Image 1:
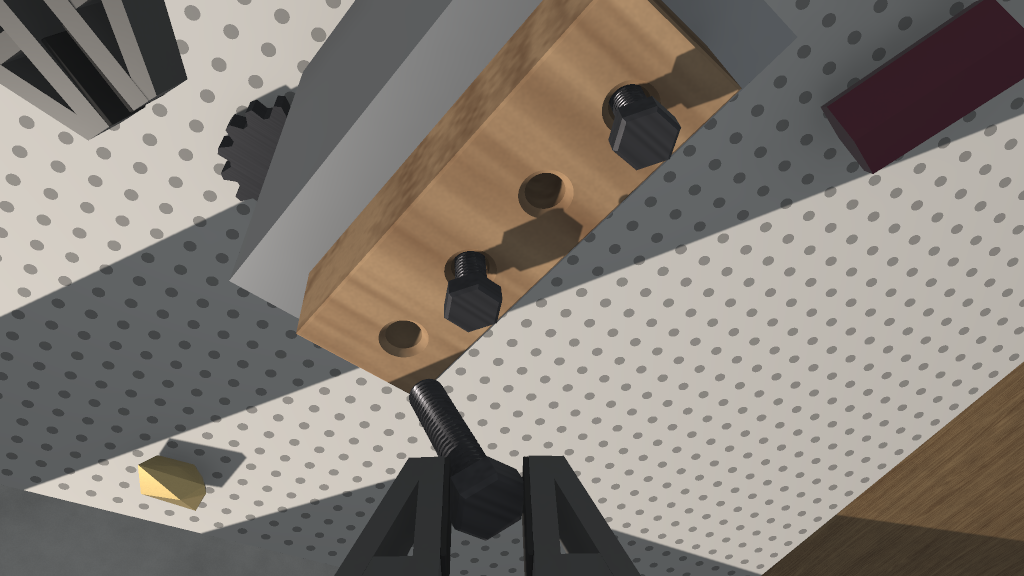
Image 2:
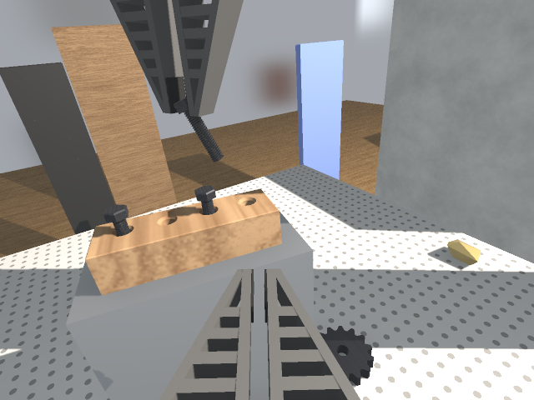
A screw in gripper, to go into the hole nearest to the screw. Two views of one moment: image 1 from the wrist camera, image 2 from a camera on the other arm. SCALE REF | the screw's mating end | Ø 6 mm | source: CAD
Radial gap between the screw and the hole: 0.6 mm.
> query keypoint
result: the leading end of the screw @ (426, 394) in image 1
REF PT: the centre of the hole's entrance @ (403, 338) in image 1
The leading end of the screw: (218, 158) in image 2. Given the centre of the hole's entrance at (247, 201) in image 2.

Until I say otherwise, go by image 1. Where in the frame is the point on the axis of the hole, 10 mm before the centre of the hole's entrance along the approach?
(402, 373)
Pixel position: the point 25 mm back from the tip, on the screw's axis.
(480, 488)
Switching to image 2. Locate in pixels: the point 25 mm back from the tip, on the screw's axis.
(188, 109)
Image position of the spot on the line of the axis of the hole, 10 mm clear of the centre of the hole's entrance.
(244, 184)
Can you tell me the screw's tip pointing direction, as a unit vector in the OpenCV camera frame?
[0.43, 0.78, 0.45]
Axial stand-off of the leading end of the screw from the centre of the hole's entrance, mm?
27.0 mm
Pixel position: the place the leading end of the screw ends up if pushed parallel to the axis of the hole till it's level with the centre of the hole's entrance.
(227, 209)
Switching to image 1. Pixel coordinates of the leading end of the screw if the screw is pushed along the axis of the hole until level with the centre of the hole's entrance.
(426, 292)
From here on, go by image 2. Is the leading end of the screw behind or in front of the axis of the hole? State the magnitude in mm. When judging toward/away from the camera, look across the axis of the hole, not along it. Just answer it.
in front, 5.4 mm
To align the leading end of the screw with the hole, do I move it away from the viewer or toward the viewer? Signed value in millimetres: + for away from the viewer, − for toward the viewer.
5.4
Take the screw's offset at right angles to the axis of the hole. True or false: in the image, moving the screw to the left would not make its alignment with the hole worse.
False
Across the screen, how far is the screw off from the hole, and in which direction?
10.9 mm to the left
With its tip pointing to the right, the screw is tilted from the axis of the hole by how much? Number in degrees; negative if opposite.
21.0
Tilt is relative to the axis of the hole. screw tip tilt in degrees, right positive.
21.0
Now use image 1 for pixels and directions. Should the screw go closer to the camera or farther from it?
Farther
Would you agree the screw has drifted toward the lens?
Yes
